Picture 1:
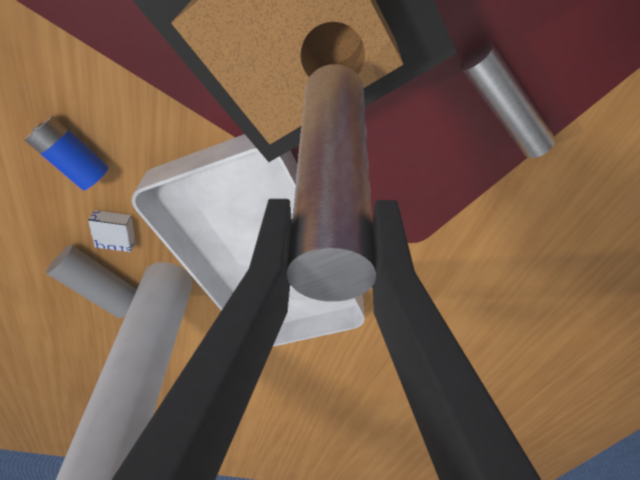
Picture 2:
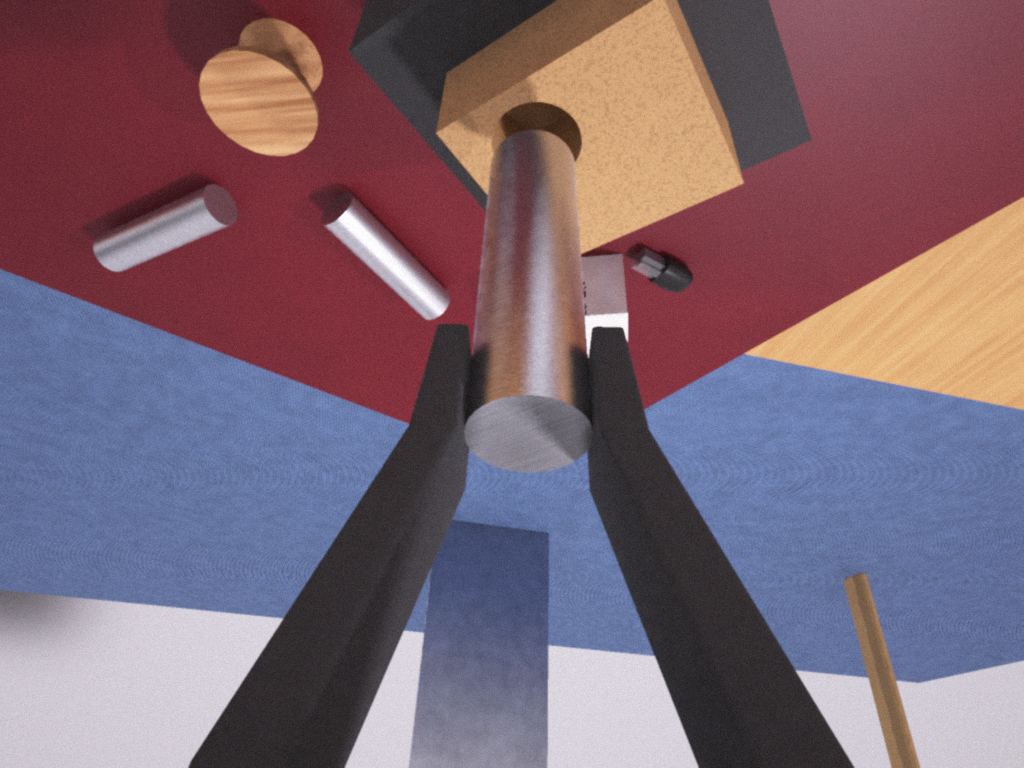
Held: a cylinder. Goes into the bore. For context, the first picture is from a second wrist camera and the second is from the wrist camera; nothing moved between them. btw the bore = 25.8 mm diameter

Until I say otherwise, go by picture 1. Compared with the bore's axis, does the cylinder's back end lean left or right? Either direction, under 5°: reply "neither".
neither
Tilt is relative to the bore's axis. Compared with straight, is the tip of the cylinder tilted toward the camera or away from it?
The tip is tilted 6.7° toward the camera.
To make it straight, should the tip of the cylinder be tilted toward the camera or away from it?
The tip should be tilted 6.7° away from the camera.
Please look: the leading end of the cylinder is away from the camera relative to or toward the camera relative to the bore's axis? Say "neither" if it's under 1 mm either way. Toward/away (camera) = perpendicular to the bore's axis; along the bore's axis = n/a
away
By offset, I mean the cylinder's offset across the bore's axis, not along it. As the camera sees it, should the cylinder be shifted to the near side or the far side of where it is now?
the near side
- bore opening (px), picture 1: (332, 56)
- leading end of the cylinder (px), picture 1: (334, 92)
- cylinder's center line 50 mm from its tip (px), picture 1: (332, 180)
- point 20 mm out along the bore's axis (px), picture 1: (332, 75)
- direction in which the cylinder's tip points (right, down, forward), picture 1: [0.03, -0.75, 0.66]
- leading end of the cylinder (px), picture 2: (532, 170)
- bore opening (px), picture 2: (536, 144)
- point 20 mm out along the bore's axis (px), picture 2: (535, 189)
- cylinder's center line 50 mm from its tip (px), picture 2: (530, 297)
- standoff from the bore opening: 20.1 mm
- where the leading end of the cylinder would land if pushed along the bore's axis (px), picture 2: (534, 124)
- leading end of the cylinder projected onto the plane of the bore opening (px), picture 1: (334, 71)
